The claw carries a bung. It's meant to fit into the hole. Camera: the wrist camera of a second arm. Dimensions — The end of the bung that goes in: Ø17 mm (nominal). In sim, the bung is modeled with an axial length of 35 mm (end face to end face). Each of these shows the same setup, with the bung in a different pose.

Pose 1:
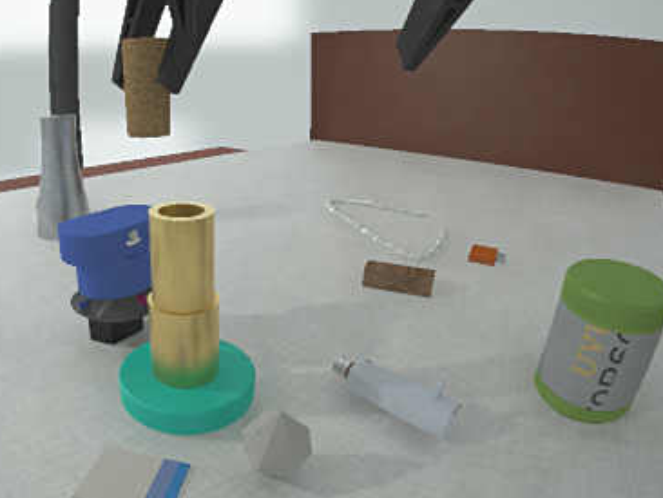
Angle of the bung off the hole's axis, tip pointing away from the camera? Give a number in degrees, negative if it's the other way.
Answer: 0.1

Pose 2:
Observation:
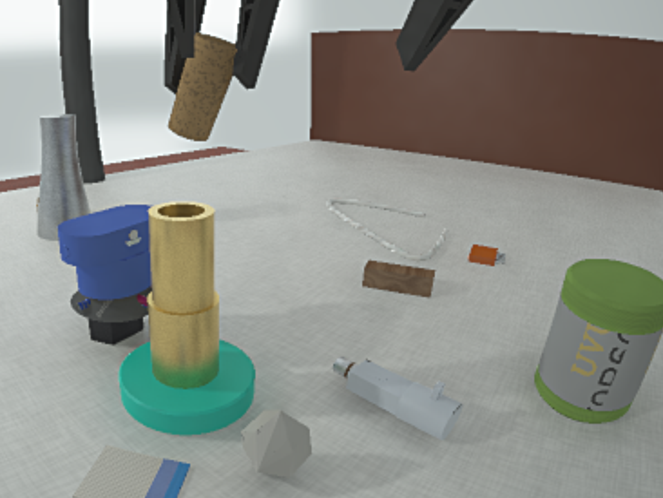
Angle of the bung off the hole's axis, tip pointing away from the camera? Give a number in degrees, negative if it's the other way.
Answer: 14.2

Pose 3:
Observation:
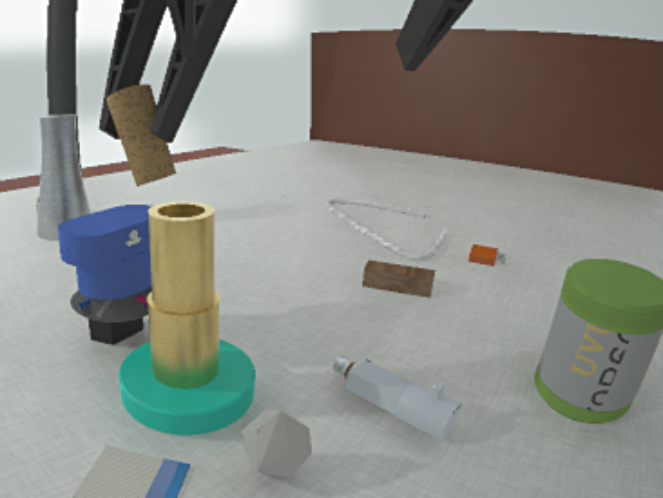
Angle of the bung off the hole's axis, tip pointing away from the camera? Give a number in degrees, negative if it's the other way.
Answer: -13.4

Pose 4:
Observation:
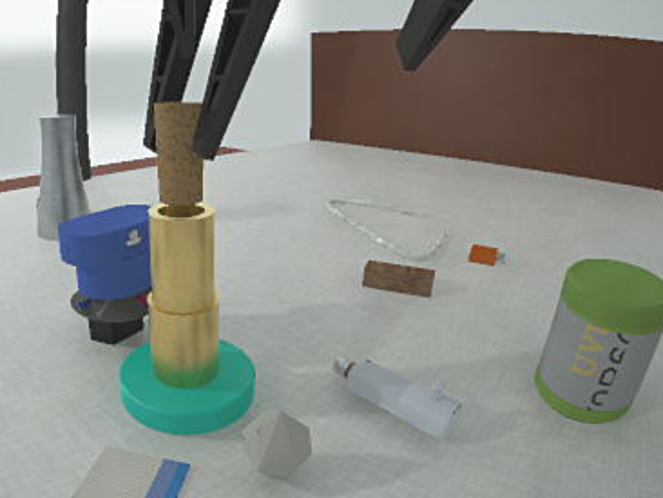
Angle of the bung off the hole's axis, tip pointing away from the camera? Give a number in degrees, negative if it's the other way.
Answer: 0.0

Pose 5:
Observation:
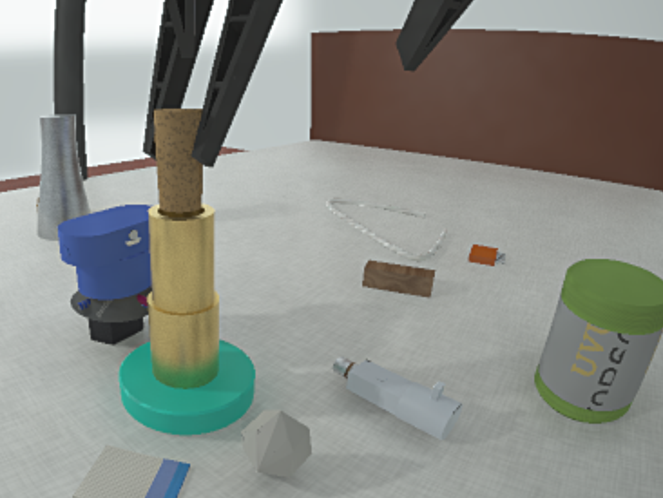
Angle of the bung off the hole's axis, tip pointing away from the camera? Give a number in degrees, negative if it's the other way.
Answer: 0.0

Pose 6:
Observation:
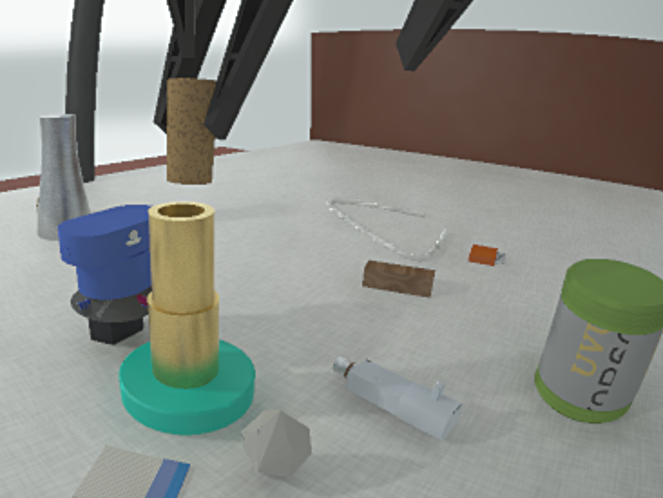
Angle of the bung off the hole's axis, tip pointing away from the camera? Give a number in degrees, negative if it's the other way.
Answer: -4.8

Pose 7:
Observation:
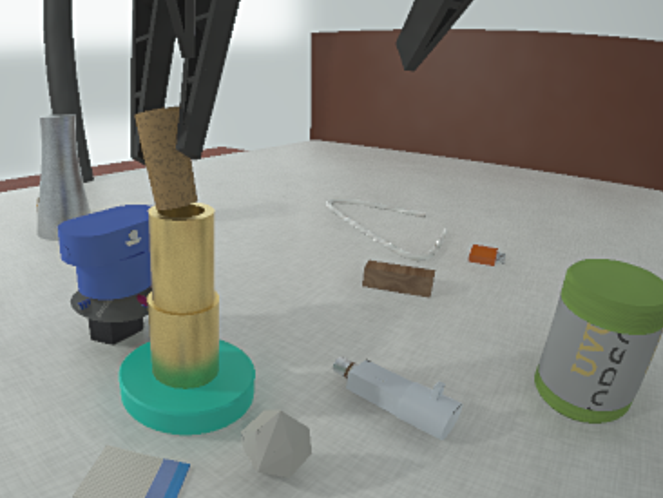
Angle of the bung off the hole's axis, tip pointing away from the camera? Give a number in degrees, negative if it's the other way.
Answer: -8.1

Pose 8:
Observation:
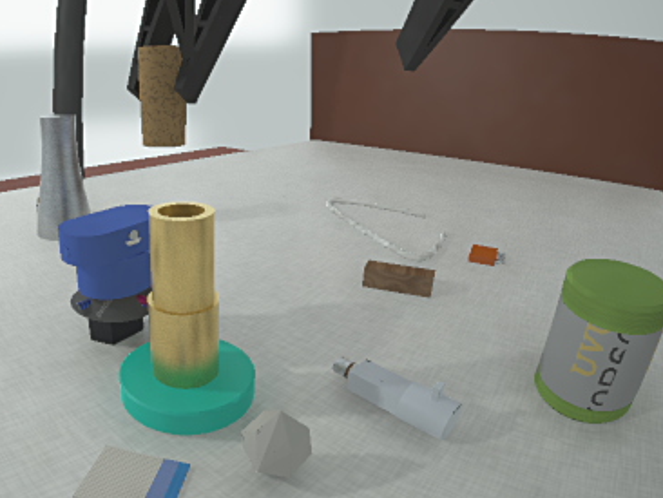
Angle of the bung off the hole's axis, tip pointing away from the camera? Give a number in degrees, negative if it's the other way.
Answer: 0.0
